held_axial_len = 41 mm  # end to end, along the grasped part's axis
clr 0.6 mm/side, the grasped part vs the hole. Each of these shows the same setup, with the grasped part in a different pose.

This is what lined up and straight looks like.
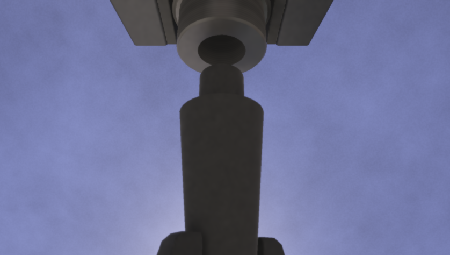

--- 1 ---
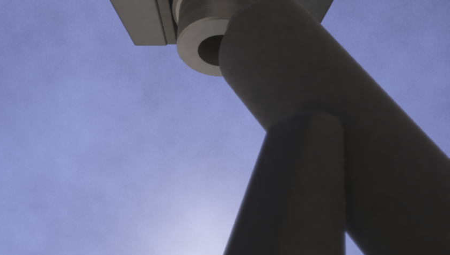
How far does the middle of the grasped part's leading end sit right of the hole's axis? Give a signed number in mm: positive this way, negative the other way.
5.0

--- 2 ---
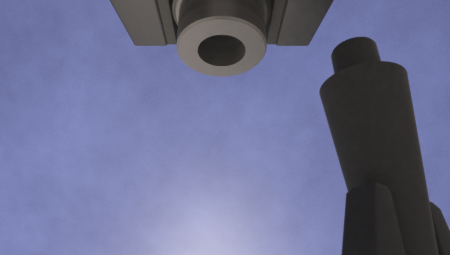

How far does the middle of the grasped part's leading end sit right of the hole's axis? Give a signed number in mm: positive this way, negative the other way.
24.8

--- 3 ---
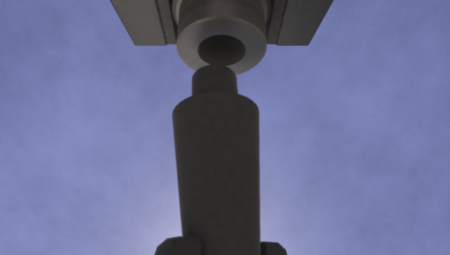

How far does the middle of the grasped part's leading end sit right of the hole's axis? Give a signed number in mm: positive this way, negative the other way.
-1.4

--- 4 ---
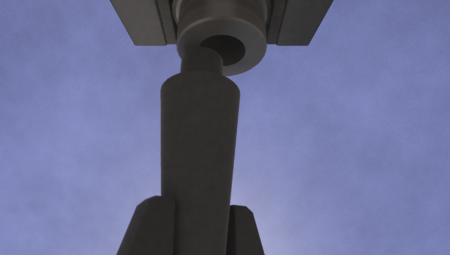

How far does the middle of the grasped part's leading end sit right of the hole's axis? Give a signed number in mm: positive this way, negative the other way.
-3.8

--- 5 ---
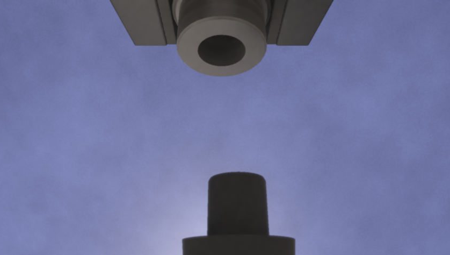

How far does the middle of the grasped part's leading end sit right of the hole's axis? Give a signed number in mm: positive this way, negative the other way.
2.3
